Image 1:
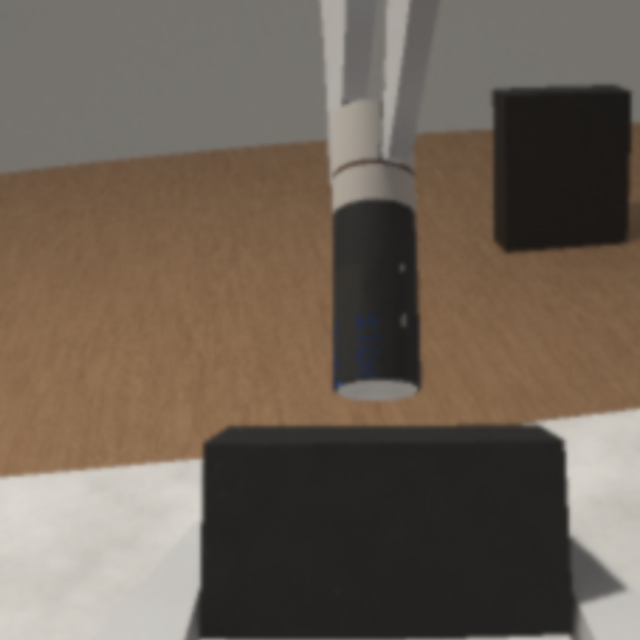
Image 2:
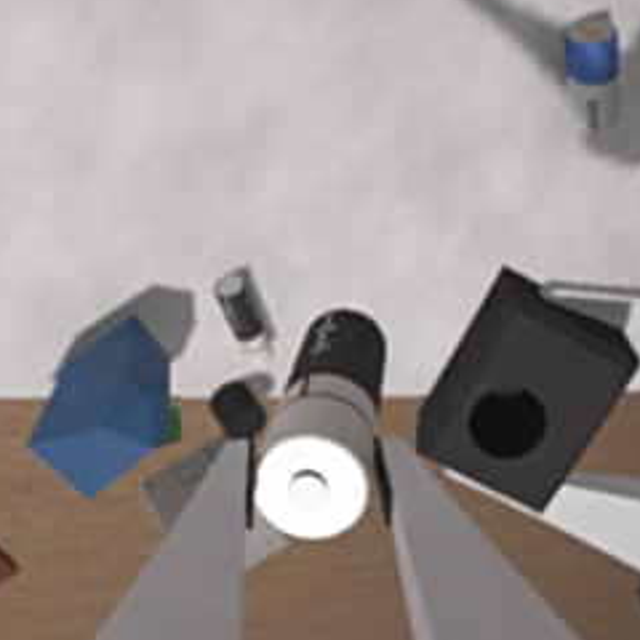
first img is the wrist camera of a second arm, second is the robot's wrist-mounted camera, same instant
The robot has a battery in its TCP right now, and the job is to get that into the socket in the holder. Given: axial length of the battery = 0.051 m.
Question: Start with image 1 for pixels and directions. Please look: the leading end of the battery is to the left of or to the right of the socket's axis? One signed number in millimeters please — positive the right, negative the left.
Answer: 4.1

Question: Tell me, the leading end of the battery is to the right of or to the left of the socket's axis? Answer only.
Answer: Right

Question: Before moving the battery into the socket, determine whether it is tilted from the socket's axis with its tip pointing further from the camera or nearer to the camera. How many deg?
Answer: 0 degrees

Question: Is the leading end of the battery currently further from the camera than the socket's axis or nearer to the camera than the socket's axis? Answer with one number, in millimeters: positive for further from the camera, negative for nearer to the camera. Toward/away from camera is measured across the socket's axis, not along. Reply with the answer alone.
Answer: 36.4

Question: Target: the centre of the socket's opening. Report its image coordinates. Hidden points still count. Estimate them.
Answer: (348, 453)

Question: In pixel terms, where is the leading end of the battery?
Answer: (377, 391)

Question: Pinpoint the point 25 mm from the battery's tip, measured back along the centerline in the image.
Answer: (374, 247)

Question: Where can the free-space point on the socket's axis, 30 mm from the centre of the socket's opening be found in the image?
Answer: (346, 224)

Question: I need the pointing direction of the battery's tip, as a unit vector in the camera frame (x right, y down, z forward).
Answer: [0.01, 0.96, -0.28]

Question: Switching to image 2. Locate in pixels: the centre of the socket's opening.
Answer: (507, 423)

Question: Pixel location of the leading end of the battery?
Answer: (345, 348)

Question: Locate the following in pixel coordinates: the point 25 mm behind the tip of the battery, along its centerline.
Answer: (330, 406)

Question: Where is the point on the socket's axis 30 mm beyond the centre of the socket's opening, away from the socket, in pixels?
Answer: (520, 499)

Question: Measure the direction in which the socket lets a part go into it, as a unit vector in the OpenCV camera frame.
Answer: [0.16, -0.31, 0.94]

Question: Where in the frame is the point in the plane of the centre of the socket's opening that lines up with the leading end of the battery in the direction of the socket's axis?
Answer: (352, 317)

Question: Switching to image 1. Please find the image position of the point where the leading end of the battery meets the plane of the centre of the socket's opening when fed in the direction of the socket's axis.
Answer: (378, 496)

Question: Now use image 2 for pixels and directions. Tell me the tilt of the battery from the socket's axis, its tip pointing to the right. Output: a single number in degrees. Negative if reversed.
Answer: 0

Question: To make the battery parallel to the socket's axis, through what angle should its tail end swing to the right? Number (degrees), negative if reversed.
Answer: 0
